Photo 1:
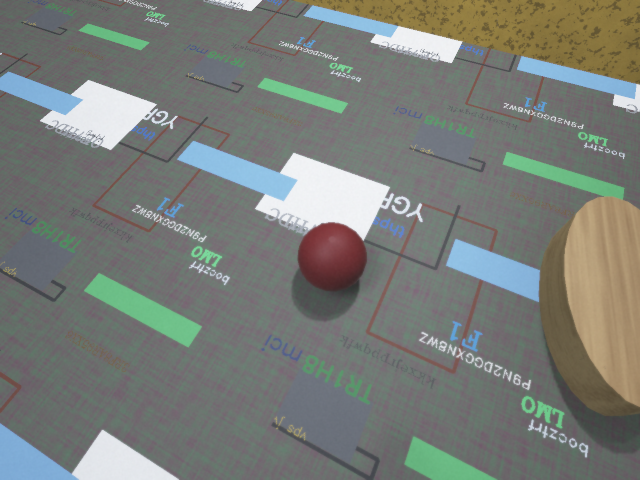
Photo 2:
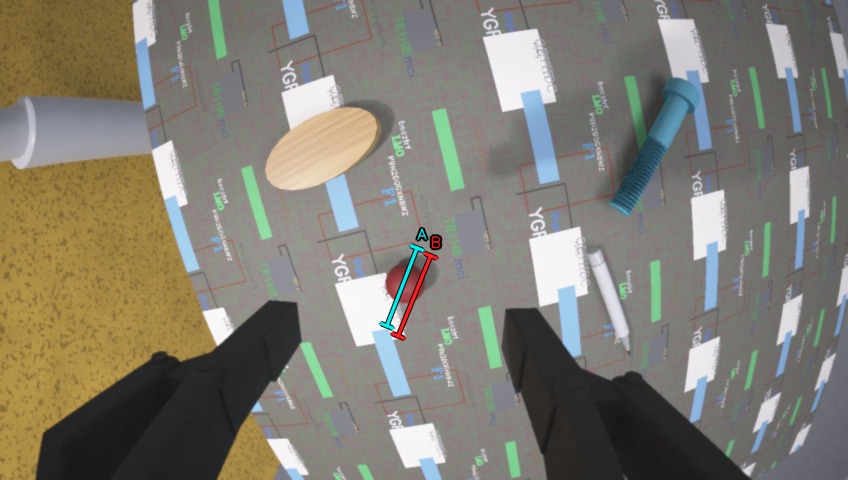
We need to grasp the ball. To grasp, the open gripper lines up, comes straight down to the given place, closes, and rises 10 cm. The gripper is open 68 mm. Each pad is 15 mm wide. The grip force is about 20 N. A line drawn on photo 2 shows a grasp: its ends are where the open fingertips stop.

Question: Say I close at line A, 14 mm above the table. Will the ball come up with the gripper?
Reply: Yes

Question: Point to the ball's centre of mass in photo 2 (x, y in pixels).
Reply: (405, 283)
